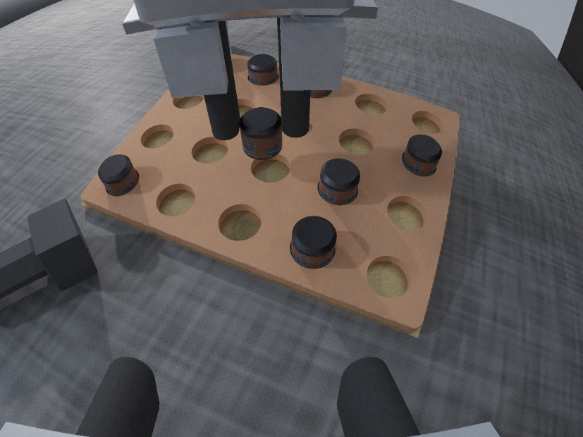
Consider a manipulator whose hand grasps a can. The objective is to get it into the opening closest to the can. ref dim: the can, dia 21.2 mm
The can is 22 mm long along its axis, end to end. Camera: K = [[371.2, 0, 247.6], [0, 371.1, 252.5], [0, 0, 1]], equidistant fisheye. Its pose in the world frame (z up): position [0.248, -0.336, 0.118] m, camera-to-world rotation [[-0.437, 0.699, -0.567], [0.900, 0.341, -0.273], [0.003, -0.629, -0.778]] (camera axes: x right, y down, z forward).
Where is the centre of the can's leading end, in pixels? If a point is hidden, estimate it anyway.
(262, 148)
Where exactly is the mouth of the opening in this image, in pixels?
(270, 167)
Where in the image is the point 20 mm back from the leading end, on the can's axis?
(260, 120)
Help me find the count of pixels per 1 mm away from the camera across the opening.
1.3
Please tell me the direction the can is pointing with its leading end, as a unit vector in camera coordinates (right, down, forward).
[0.09, 0.46, 0.88]
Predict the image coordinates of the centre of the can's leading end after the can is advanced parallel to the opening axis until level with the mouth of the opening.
(264, 168)
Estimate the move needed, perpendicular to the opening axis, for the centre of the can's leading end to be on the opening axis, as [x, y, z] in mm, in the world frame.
[-2.4, 2.8, 0.5]
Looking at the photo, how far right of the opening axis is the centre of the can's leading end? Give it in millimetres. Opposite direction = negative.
-3.6
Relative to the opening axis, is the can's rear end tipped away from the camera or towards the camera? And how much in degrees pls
0°
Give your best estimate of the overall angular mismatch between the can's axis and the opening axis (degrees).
0°
